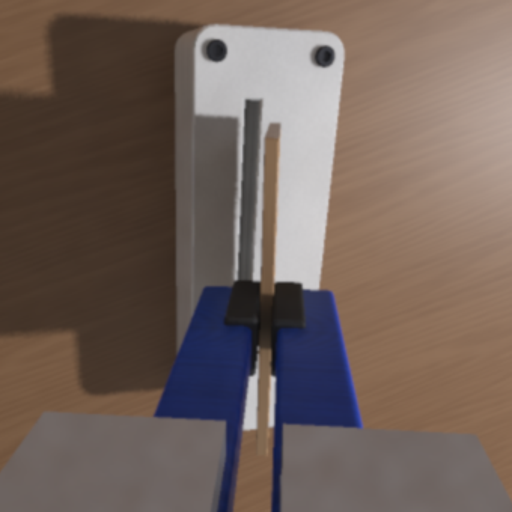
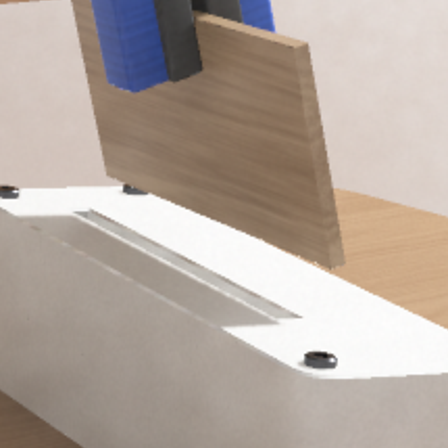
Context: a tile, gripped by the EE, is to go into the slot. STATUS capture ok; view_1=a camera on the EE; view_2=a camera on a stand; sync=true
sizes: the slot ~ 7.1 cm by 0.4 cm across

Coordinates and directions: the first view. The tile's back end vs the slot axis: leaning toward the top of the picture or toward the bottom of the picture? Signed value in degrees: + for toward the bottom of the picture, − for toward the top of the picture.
-1
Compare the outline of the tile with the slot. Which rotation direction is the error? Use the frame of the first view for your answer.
Counterclockwise
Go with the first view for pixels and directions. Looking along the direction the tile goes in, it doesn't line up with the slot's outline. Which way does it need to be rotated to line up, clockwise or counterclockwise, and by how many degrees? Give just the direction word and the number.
clockwise 2
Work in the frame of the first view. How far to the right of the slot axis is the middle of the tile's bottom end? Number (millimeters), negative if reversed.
4.6
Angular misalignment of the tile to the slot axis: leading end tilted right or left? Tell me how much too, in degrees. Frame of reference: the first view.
18° right
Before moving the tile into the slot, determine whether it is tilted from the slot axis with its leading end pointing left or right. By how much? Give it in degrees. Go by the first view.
18° right
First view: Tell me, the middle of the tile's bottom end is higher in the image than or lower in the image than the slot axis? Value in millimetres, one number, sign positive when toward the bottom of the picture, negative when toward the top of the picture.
4.1
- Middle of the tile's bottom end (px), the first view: (270, 261)
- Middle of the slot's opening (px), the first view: (246, 239)
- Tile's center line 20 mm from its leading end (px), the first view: (268, 288)
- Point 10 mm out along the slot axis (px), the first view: (256, 250)
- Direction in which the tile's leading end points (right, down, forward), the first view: [0.08, -0.40, 0.91]
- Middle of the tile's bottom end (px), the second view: (217, 217)
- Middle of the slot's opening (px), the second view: (176, 259)
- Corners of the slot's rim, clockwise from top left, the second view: (69, 208), (88, 208), (300, 317), (278, 318)
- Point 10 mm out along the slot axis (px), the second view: (182, 201)
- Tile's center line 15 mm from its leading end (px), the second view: (202, 134)
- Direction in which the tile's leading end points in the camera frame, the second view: [0.22, 0.91, 0.35]
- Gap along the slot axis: 8.0 mm
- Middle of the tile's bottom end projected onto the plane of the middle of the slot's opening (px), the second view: (212, 264)
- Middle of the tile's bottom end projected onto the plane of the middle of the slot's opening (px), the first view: (262, 252)
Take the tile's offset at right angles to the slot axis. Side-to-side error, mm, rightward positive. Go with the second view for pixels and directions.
6.1 mm
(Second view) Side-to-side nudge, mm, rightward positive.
-6.1 mm
